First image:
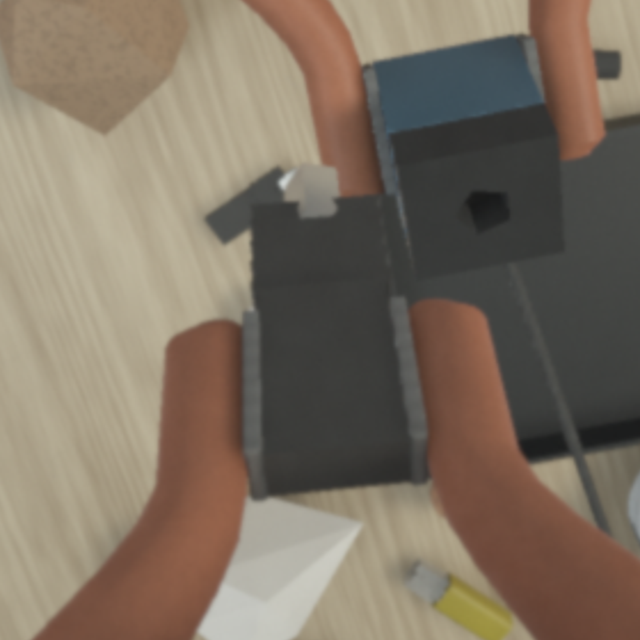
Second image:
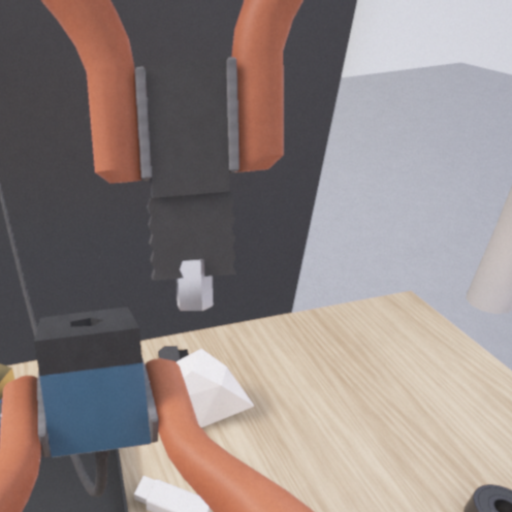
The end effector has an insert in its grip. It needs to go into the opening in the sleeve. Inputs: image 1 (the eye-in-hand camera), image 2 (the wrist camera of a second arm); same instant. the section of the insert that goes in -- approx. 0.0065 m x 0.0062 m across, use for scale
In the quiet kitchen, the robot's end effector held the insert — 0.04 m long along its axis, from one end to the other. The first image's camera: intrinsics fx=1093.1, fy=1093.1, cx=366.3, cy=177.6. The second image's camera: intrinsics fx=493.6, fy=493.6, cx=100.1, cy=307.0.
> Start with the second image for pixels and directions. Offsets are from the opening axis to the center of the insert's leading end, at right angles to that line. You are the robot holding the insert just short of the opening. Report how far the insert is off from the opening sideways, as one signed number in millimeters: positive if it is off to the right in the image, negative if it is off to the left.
+21 mm

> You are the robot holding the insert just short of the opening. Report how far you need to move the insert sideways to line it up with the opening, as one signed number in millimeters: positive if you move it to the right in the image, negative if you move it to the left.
-21 mm

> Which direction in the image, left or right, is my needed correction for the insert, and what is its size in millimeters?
Left, 21 mm

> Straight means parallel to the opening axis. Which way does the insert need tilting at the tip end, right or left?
Right

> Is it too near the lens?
Yes

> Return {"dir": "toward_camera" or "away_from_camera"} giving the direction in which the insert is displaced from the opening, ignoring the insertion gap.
{"dir": "toward_camera"}
